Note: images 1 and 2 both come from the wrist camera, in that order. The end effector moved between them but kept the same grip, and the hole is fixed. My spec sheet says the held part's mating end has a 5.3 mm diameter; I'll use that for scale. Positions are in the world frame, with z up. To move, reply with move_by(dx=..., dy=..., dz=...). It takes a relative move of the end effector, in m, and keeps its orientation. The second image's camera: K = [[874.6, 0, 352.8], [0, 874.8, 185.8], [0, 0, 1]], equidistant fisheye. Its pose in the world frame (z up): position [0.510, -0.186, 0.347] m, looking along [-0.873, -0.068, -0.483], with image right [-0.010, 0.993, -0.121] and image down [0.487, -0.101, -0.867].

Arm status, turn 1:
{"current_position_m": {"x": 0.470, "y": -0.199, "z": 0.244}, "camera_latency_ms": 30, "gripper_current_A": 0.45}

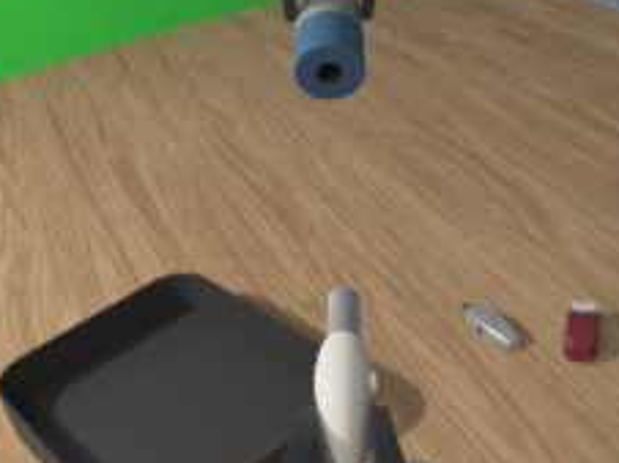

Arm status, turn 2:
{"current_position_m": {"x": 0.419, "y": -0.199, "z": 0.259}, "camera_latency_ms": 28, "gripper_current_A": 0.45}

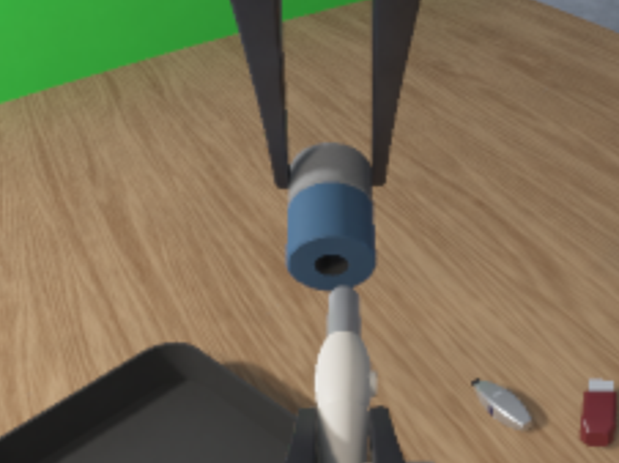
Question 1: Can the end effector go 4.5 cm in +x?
move_by(dx=0.045, dy=0.000, dz=0.000)

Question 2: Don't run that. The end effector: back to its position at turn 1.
move_by(dx=0.051, dy=0.000, dz=-0.015)
